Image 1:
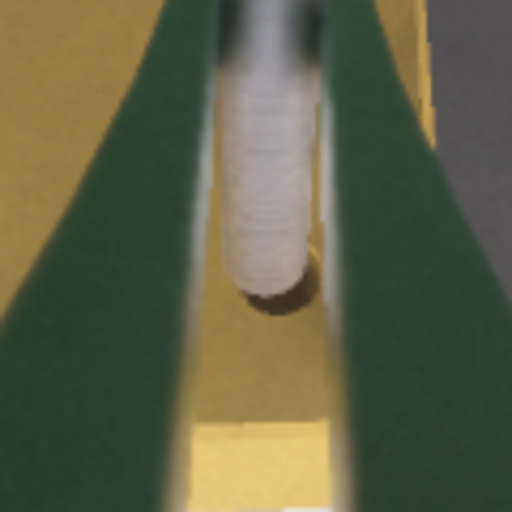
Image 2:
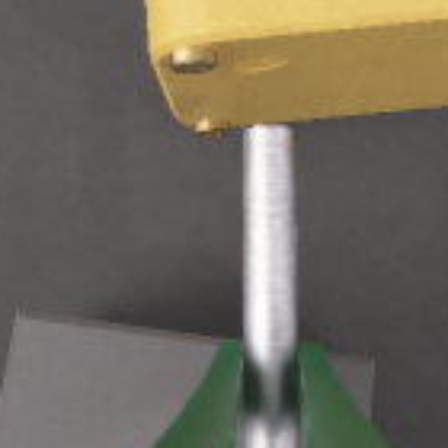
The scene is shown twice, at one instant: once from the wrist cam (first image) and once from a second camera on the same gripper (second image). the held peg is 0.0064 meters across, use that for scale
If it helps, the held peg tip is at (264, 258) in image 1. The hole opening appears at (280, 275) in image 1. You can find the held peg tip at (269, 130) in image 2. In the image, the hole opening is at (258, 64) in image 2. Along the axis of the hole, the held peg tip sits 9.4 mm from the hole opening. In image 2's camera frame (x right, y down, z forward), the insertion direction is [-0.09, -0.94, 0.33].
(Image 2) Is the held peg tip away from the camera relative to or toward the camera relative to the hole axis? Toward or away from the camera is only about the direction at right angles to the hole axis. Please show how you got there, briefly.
Image 2: tip at (269, 130), hole at (258, 64)
Image 1: tip at (264, 258), hole at (280, 275)
Let g be the gap along the axis, d the offset away from image 2's camera, and s the offset to the right in image 2
s ≈ 0.5 mm
In image 2 it looks 8.2 mm out along the axis: 0.97 g + 0.25 d = 8.2
In image 1 it looks 1.4 mm out along the axis: 0.49 g + 0.86 d + 0.12 s = 1.4
Solving: g = 9.4 mm, d = -3.8 mm
Final answer: toward
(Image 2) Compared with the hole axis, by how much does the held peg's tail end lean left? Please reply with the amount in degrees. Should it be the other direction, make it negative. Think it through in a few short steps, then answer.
Tip at (269, 130)
30 mm back along its center line: (271, 394)
If it were straight, that would be at (296, 393)
The difference has a component of 25.9 px left
At about 8.84 px/mm, that's 25.9 / 8.84 = 2.9 mm
Its tail end leans asin(2.9 / 30) = 6° that way, so its tip points right
Final answer: +6
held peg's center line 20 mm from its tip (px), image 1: (268, 103)
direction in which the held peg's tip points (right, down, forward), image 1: [-0.04, 0.64, 0.77]
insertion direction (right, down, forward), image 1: [0.06, 0.64, 0.77]
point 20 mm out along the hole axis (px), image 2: (275, 222)
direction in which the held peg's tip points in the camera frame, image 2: [0.00, -0.95, 0.33]
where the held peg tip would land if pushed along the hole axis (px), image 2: (261, 56)
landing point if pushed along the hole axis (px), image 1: (274, 316)
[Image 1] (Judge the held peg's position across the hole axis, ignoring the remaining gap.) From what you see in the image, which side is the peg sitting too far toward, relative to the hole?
The left
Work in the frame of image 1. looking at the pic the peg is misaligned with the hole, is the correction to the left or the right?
to the right
